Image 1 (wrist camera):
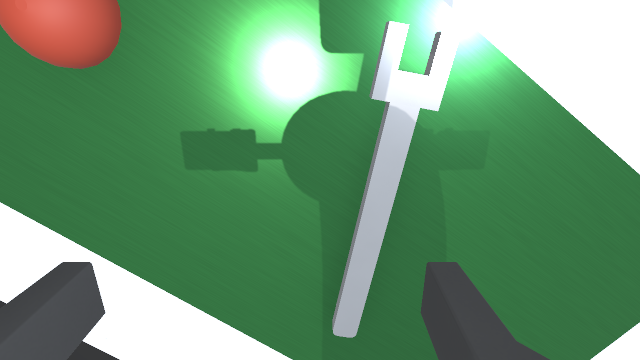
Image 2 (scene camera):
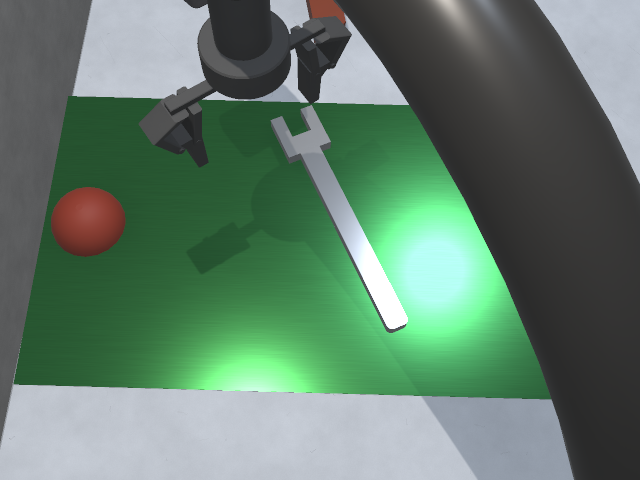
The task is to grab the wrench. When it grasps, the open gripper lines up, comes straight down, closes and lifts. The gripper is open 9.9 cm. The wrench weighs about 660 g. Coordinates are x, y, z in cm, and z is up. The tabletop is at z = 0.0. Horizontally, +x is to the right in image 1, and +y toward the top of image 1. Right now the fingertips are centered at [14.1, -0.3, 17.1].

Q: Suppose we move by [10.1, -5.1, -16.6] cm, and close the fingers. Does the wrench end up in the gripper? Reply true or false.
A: false
